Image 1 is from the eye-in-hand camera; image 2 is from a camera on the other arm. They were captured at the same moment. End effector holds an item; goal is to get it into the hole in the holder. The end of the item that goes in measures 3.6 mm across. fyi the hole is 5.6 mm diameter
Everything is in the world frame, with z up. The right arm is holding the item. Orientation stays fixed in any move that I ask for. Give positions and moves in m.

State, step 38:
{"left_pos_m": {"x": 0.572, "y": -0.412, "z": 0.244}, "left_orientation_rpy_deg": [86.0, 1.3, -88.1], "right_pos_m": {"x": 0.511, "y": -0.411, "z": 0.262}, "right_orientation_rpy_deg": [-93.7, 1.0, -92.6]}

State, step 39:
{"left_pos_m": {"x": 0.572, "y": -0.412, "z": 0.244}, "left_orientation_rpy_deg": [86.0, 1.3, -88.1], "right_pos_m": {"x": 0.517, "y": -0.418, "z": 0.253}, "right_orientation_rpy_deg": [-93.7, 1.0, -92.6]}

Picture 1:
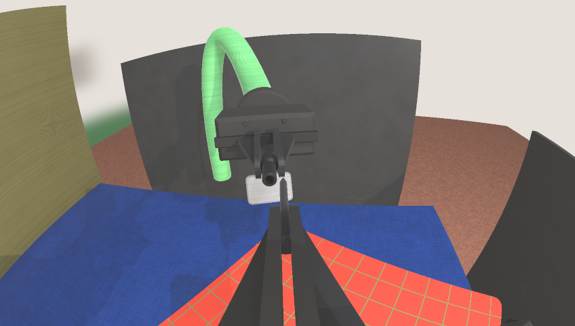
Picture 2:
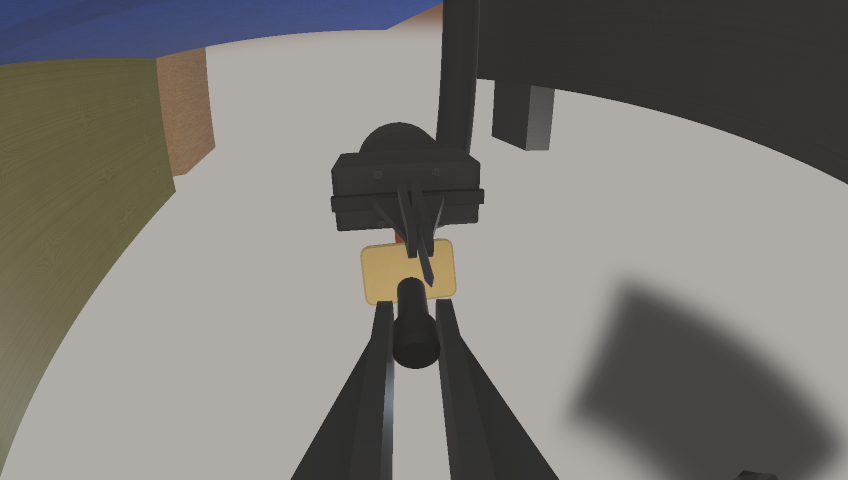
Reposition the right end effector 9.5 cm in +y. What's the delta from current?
{"x": 0.000, "y": 0.095, "z": 0.000}

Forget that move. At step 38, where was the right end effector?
{"x": 0.511, "y": -0.411, "z": 0.262}
